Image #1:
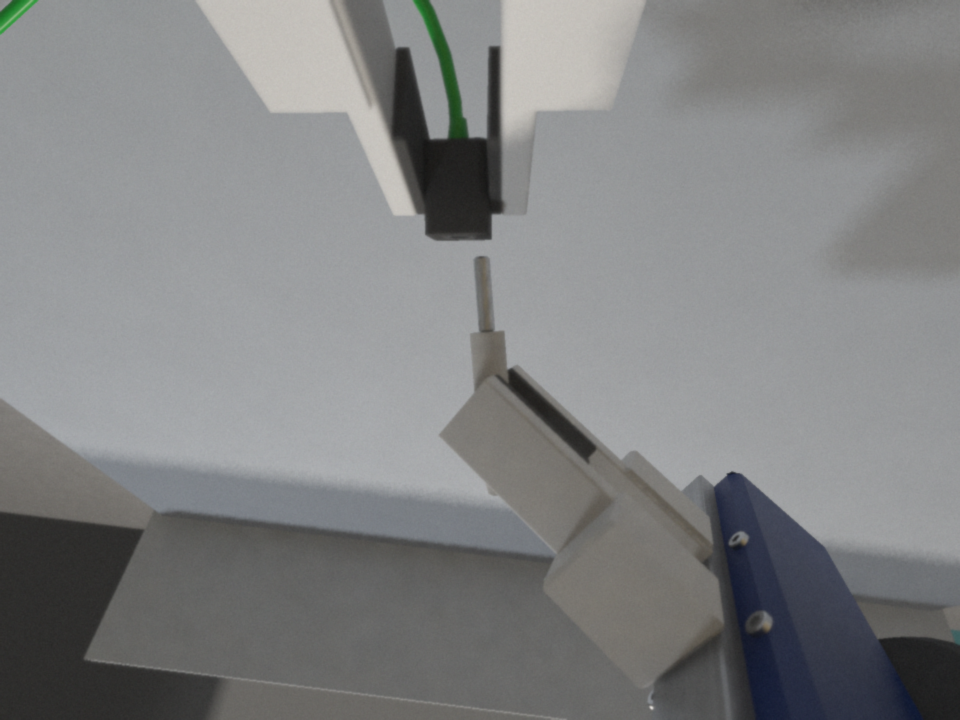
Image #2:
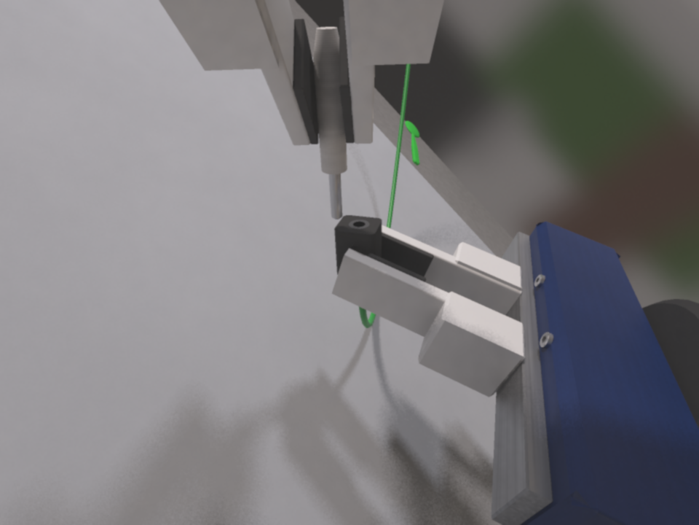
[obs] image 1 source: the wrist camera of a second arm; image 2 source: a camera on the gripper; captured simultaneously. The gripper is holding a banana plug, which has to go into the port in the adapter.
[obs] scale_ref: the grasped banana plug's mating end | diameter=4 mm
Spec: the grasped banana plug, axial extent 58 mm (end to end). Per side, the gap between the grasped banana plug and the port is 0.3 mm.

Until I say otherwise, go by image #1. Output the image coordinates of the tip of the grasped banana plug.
(481, 256)
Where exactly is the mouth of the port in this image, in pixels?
(459, 237)
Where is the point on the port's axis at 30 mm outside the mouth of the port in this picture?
(461, 369)
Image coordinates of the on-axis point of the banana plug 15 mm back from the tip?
(486, 319)
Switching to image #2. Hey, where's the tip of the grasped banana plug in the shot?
(336, 217)
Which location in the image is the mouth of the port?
(359, 224)
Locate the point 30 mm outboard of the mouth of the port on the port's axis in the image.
(357, 140)
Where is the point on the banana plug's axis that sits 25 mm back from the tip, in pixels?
(333, 148)
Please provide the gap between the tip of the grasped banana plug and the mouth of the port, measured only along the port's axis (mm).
4
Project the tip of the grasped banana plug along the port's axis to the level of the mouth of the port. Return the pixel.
(337, 227)
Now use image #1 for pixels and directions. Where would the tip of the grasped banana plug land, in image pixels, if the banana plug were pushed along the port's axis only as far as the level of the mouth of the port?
(481, 239)
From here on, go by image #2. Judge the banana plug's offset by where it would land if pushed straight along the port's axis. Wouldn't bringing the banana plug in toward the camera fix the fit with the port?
No
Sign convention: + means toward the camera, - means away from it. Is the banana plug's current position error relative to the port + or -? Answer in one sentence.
The error is +.
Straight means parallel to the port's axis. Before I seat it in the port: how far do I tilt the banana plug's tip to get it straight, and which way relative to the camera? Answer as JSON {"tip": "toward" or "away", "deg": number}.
{"tip": "toward", "deg": 4.3}
